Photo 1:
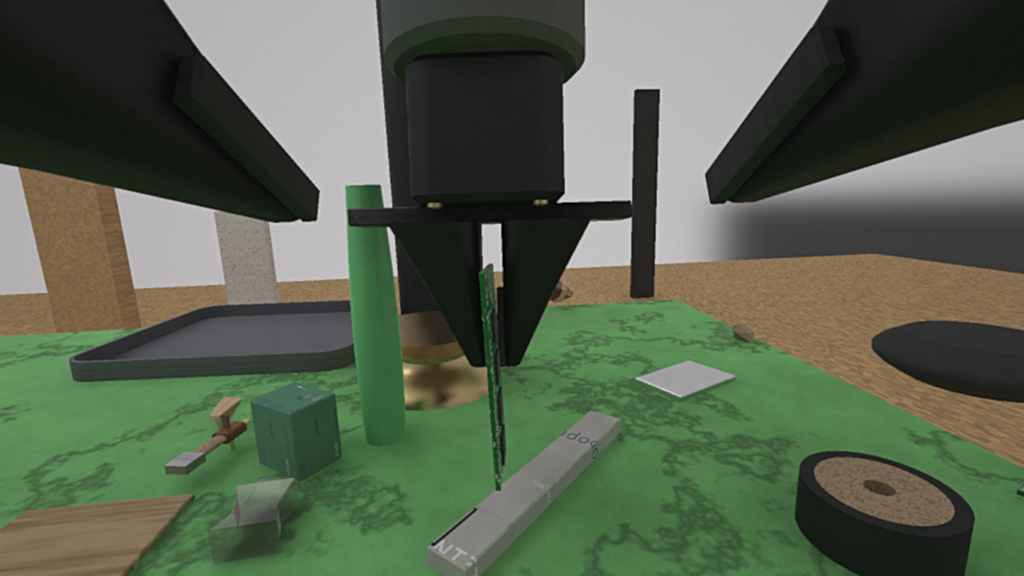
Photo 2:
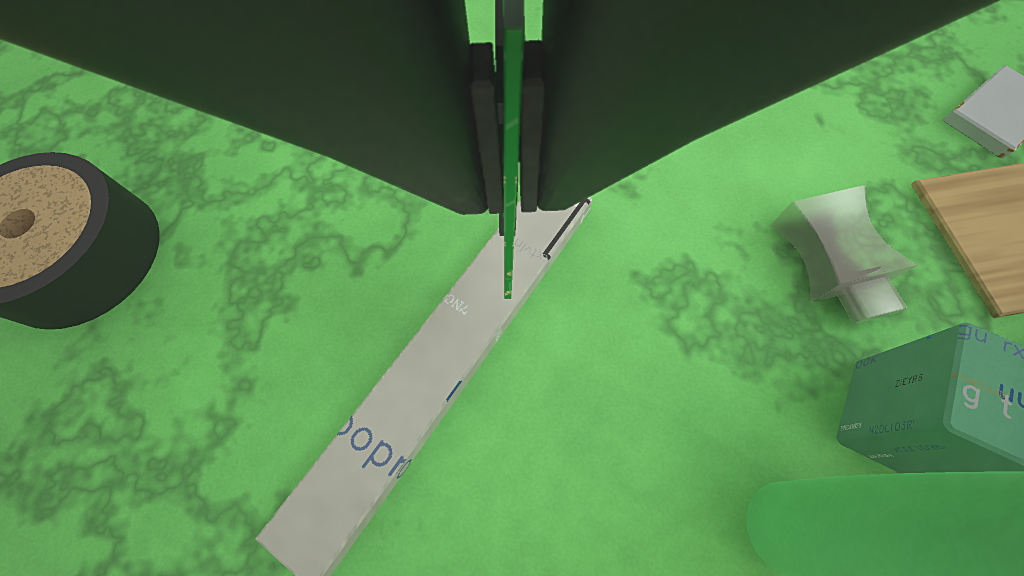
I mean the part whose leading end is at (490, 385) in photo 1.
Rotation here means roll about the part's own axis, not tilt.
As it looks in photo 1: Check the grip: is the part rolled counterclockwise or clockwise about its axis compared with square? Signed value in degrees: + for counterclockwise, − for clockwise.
+2
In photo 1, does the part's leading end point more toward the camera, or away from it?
toward
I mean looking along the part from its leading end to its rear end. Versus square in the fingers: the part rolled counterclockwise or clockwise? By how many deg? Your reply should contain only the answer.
2° counterclockwise
